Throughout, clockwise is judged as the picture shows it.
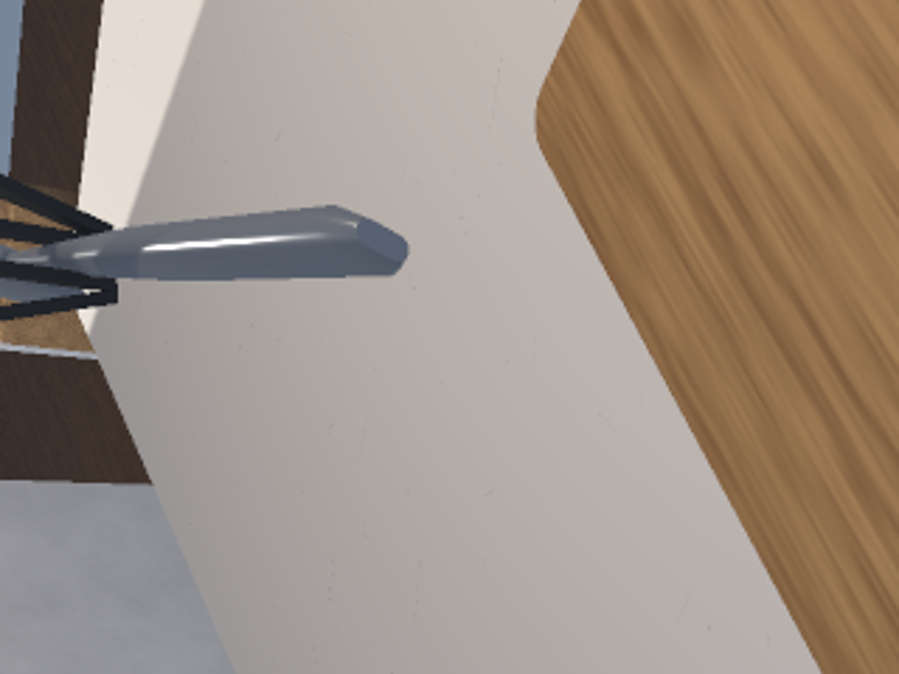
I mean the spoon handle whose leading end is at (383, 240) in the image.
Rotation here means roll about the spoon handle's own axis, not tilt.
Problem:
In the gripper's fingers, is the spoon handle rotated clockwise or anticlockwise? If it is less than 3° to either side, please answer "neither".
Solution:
clockwise
